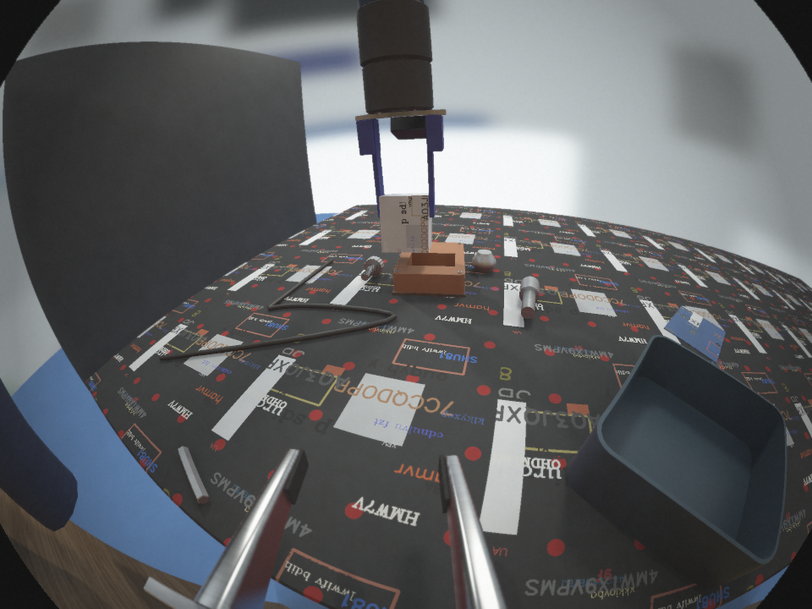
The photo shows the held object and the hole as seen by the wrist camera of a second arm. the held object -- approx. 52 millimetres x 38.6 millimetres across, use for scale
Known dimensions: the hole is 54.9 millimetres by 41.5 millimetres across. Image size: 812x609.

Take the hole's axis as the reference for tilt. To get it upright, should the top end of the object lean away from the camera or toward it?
toward
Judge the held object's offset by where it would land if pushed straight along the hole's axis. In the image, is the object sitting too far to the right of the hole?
No
